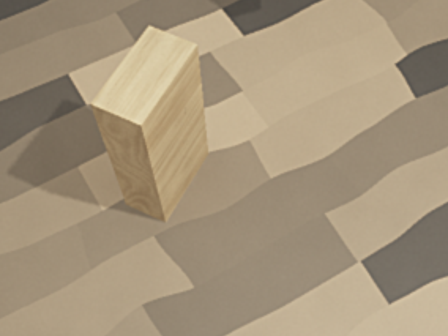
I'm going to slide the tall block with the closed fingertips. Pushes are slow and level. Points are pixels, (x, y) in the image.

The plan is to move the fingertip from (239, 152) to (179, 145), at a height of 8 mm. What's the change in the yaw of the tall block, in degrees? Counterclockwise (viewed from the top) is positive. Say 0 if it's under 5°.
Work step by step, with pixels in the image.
In the image, it goes mostly left.
The center of mass is at (158, 132). Projected to the push's height, it's at (166, 170).
The push's line passes above the center of mass.
Pushing left, above the center of mass, turns it counterclockwise.
Answer: 43
